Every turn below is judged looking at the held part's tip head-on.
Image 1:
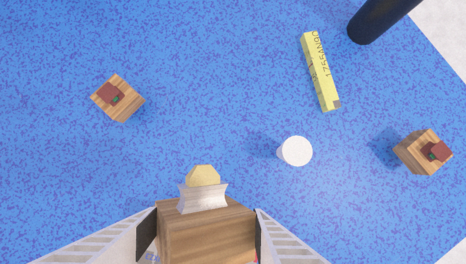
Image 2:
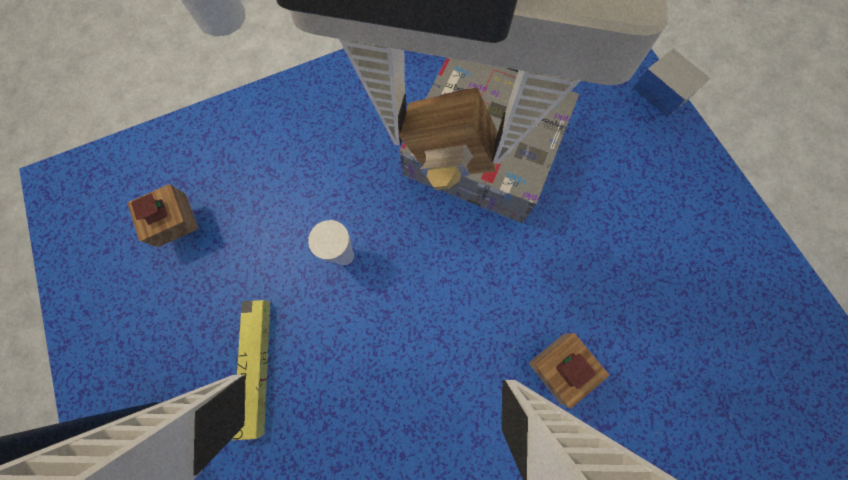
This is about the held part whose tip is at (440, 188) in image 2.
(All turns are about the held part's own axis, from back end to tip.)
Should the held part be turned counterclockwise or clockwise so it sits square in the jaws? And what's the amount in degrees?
clockwise, 29 degrees
